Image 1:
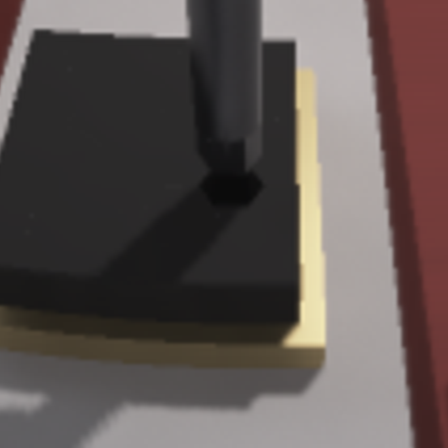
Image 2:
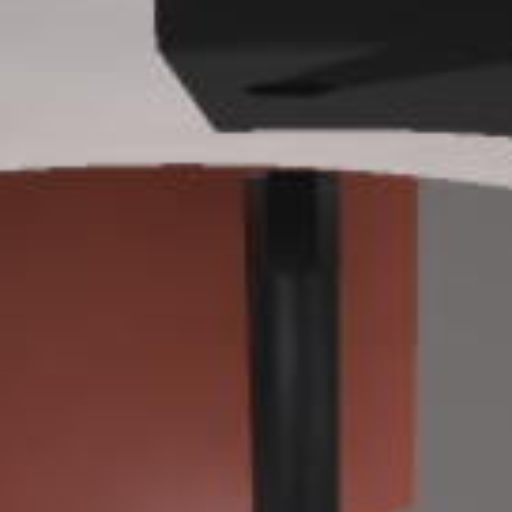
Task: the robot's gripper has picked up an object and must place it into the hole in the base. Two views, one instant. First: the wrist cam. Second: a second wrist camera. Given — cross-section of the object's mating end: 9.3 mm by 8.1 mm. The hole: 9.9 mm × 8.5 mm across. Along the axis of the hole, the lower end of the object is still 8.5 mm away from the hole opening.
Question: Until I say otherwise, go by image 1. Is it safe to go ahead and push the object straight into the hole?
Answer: Yes. It's lined up and straight, so push it straight in.
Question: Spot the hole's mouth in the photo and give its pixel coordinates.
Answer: [231, 185]
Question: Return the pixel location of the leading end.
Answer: [230, 155]
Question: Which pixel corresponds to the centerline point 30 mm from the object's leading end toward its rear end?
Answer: [224, 23]
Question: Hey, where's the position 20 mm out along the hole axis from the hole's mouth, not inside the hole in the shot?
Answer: [228, 110]
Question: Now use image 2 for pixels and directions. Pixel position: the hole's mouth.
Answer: [289, 89]
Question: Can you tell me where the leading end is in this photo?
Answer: [291, 173]
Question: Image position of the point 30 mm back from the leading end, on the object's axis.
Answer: [295, 466]
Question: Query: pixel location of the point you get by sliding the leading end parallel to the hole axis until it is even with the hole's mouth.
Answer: [290, 89]
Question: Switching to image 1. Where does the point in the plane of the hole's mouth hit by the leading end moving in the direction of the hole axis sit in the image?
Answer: [231, 185]
